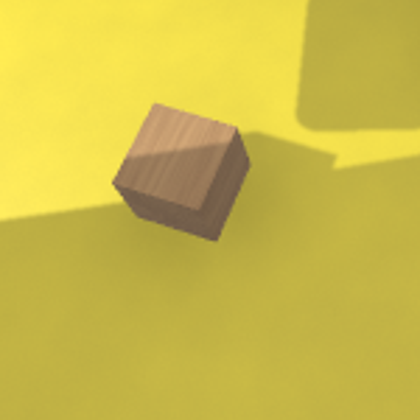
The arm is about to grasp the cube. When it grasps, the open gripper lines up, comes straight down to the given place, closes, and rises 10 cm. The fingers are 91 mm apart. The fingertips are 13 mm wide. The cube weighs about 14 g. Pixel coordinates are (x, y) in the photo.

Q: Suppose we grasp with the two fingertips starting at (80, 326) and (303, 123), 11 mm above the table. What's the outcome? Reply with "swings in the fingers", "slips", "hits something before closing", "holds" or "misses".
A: holds
